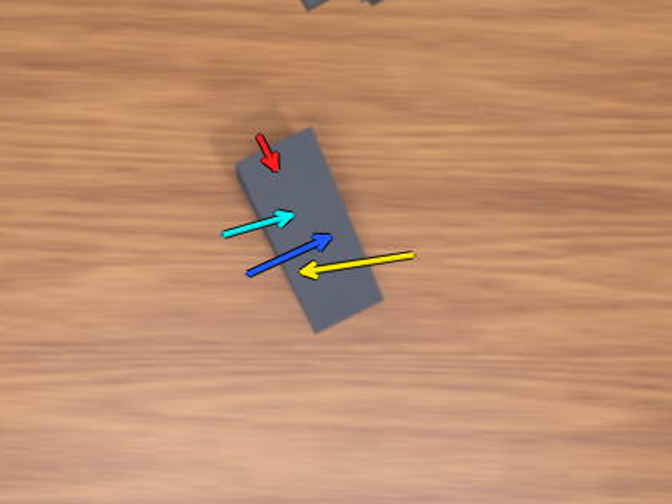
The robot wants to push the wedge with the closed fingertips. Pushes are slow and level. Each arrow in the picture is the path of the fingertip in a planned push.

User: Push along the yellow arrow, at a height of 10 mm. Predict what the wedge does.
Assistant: It slides, and turns clockwise by about 40° (seen from above).
